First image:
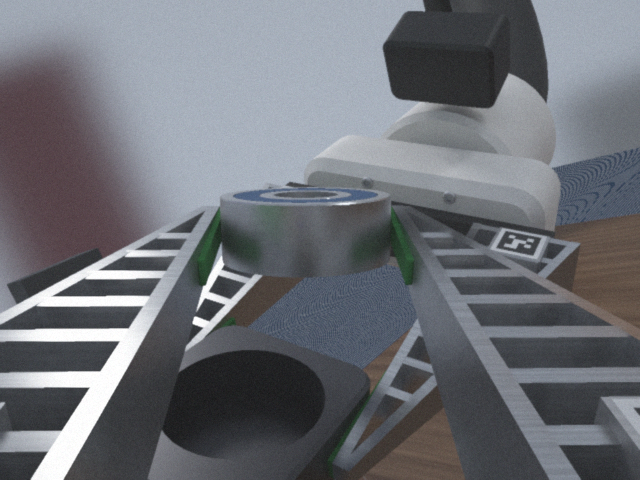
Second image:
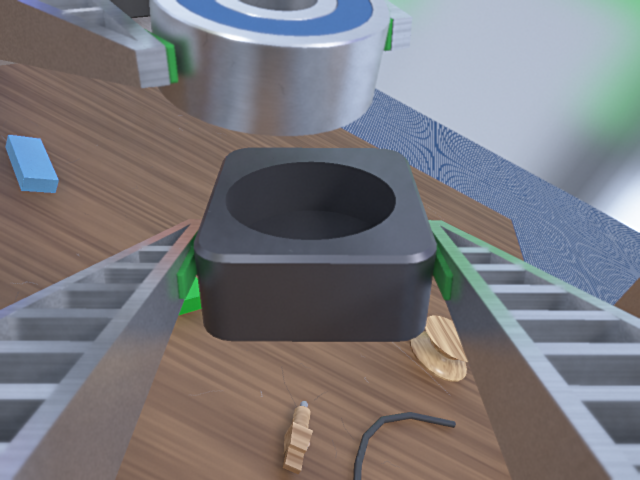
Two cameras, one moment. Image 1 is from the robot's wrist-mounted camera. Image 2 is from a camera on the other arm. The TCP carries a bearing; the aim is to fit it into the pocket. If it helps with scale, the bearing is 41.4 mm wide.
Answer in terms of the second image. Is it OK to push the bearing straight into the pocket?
Not yet. Tilt the bearing's rear end 7° left and 11° farther from the camera, pivoting on its leading end. Move the bearing 9.1 mm right and 17.3 mm farther from the camera. Then push it straight in.
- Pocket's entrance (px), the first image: (242, 397)
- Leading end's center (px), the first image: (306, 257)
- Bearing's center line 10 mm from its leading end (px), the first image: (305, 217)
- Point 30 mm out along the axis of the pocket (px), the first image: (236, 293)
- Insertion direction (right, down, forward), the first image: [-0.01, 0.92, 0.39]
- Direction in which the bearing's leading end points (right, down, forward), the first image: [0.01, 0.98, 0.18]
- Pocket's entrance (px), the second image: (310, 195)
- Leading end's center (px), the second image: (266, 77)
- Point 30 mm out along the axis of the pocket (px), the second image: (310, 75)
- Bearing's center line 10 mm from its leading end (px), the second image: (270, 25)
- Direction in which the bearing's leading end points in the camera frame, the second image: [-0.13, 0.74, 0.66]
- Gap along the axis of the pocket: 34.3 mm
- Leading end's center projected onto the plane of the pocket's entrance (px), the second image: (273, 231)
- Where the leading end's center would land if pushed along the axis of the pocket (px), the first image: (306, 371)
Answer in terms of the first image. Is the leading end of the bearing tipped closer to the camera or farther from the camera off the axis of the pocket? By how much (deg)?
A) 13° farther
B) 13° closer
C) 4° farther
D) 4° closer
B
